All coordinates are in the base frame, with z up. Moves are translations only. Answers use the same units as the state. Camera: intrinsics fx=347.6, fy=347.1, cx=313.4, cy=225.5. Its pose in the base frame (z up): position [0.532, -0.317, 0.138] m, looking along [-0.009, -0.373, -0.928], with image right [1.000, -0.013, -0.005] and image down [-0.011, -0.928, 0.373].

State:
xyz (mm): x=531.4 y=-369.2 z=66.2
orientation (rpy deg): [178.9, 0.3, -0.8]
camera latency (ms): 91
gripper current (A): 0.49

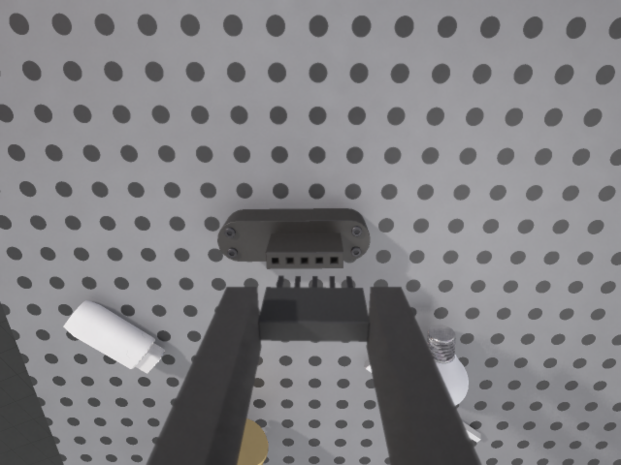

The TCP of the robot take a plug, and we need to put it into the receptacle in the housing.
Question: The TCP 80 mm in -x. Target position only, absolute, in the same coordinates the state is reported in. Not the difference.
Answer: x=451.4 y=-369.2 z=66.2
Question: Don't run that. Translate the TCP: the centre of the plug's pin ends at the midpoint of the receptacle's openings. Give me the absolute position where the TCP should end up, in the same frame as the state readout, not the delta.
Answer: x=527.8 y=-371.5 z=50.8
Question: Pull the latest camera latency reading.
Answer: 91 ms
